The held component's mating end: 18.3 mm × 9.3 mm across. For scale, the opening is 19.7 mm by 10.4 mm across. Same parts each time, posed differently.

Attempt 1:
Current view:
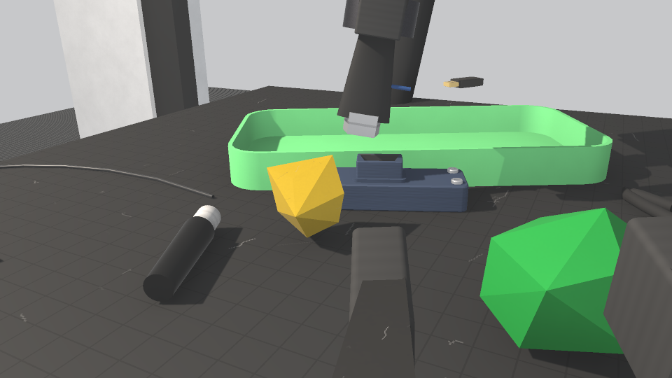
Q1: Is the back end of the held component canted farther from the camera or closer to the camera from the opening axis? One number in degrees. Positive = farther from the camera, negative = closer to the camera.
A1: 3.6
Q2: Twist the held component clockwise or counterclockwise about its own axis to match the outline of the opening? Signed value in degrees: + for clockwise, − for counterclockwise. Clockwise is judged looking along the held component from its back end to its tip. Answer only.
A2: 2.0
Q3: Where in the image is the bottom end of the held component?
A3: (360, 134)
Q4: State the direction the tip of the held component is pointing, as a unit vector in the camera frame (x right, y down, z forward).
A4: [-0.15, 0.94, 0.30]

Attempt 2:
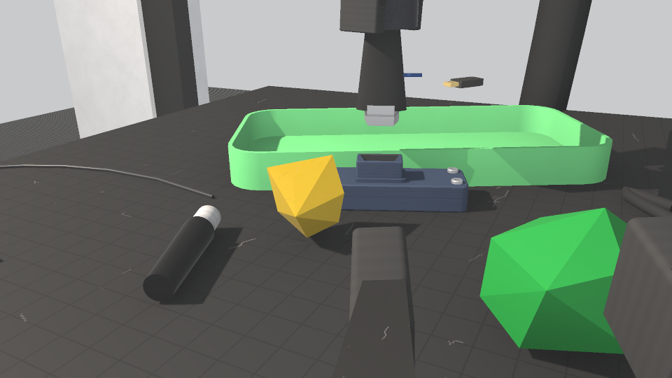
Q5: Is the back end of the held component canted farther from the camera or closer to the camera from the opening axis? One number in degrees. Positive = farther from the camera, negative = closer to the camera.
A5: -2.6
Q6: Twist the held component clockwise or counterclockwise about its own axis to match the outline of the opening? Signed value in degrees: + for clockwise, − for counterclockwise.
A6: -3.2
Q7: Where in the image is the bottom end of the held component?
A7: (380, 123)
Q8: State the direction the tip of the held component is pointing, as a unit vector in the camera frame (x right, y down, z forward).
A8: [0.02, 0.92, 0.40]

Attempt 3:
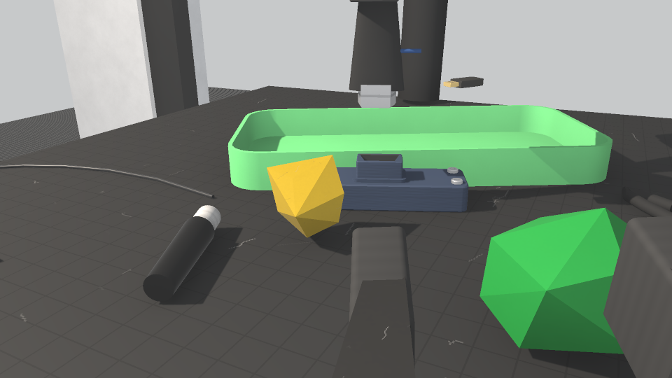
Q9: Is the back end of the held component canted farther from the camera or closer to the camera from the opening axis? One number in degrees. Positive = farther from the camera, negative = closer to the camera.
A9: 0.0
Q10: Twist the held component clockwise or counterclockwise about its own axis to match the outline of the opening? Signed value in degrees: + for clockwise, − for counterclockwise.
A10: -3.4
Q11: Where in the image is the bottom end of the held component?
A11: (376, 105)
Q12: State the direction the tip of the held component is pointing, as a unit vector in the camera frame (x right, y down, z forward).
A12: [0.01, 0.93, 0.36]

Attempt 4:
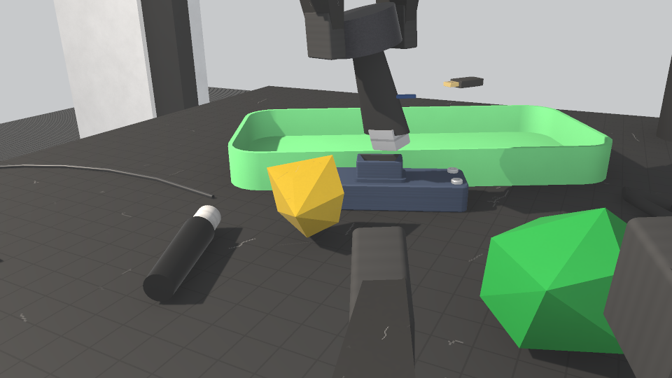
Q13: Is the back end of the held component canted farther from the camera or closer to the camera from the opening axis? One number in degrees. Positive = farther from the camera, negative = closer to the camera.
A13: -6.6
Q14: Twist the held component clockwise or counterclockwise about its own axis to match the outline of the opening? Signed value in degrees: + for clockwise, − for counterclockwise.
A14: -33.7
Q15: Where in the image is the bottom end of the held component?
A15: (389, 146)
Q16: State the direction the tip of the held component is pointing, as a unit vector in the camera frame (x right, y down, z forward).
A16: [0.26, 0.87, 0.43]
